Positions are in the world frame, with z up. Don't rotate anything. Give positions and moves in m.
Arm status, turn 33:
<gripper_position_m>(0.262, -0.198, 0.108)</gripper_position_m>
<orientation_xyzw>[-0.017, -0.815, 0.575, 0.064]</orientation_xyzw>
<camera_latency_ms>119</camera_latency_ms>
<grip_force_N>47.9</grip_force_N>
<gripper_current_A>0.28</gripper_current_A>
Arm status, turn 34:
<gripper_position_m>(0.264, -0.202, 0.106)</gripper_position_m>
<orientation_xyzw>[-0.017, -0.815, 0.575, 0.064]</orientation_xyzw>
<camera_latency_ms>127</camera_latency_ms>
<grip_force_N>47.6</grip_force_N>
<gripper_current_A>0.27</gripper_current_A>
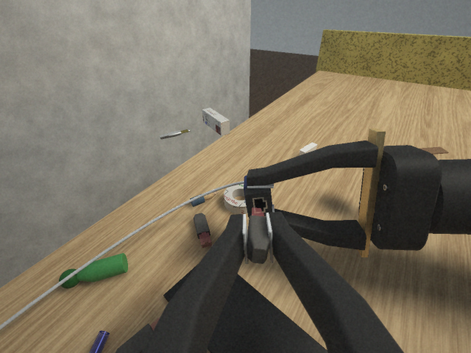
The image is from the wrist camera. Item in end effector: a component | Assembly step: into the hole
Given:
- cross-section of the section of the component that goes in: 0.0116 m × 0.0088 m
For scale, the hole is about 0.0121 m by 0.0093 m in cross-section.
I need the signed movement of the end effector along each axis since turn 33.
(0.002, -0.004, -0.002)
